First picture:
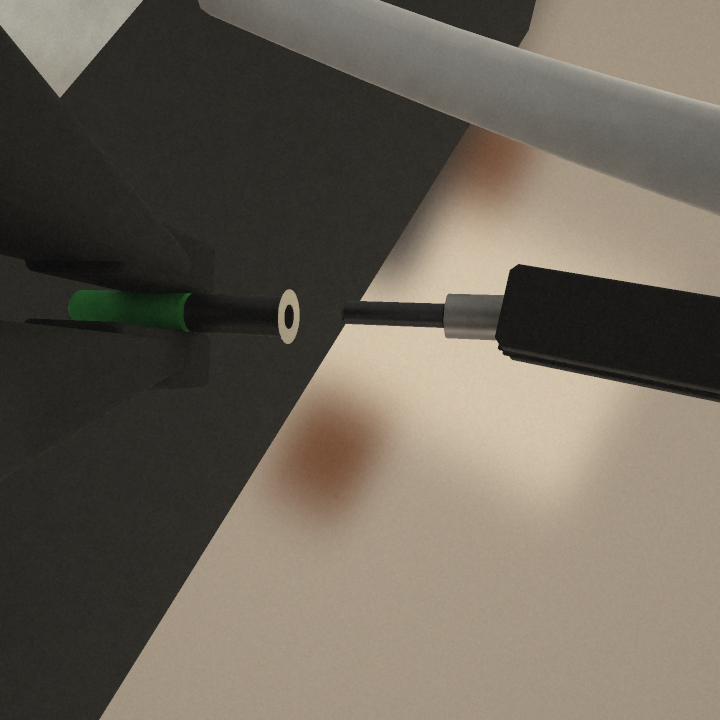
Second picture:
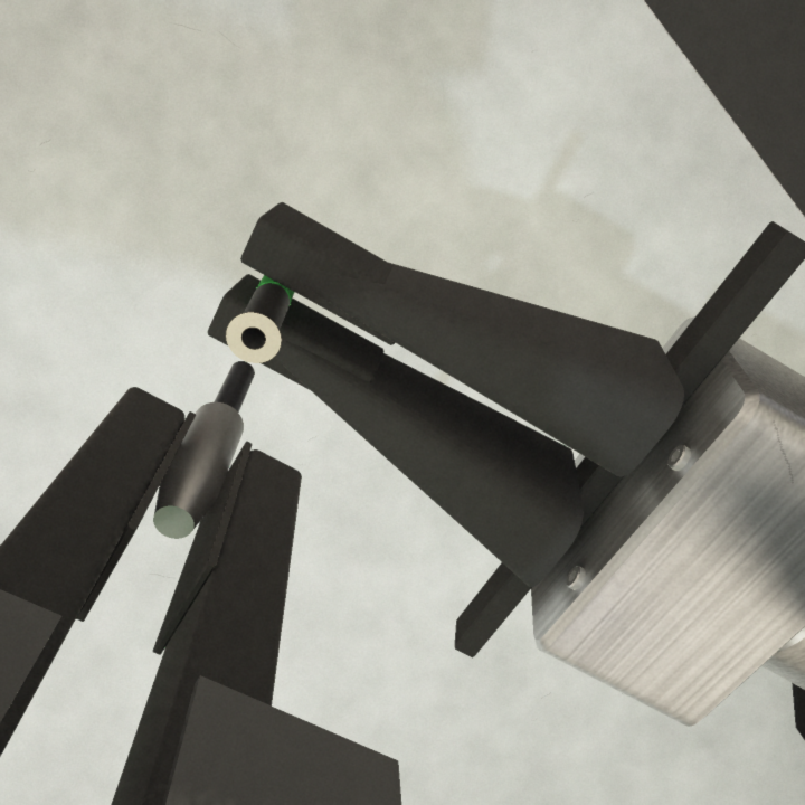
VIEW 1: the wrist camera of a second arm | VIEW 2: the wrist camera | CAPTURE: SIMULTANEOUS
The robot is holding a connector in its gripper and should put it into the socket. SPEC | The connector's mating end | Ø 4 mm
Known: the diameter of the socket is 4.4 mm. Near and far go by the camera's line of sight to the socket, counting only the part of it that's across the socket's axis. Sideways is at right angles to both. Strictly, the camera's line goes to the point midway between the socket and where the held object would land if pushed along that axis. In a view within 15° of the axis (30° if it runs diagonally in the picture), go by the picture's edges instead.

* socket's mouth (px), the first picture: (288, 316)
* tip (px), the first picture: (343, 312)
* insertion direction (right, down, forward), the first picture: [-0.95, -0.05, 0.29]
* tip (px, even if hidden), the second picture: (243, 370)
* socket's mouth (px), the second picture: (253, 338)
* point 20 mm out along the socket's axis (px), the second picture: (229, 389)
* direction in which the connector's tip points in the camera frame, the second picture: [0.01, -0.47, 0.88]
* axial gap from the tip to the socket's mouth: 0.0104 m
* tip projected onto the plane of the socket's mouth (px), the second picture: (254, 345)
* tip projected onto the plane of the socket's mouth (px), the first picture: (287, 310)
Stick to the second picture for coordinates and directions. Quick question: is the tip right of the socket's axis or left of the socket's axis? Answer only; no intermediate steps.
right
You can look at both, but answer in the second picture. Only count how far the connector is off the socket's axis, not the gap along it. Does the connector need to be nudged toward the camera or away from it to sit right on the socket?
Toward it
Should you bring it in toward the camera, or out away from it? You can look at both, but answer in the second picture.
In toward the camera
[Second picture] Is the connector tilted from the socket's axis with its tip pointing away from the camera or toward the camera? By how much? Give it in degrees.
0 deg
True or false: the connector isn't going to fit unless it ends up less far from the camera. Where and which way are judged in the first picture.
False
